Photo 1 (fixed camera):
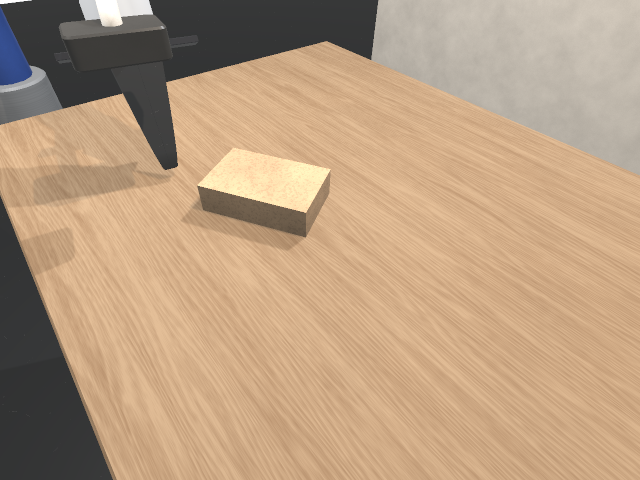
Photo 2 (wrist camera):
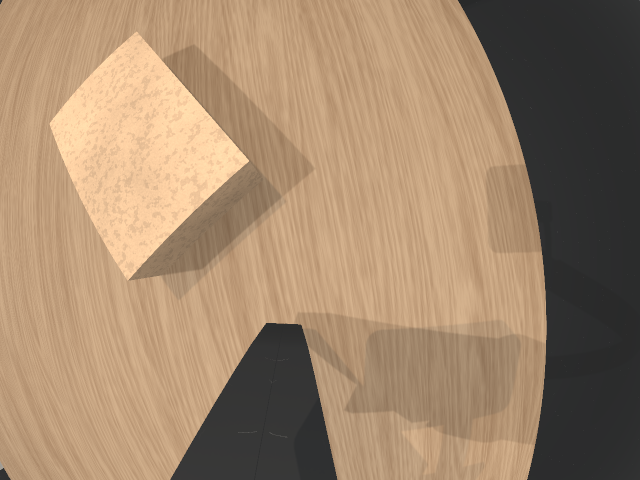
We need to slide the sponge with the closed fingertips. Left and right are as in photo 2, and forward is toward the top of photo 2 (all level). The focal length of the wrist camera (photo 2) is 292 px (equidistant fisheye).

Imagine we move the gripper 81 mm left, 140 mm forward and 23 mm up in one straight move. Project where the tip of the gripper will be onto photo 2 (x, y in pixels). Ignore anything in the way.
[130, 37]

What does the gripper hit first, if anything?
The sponge

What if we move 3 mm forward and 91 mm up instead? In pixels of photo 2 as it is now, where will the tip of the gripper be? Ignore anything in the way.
[217, 475]

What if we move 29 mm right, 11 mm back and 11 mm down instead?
[349, 345]

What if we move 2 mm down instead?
[285, 328]
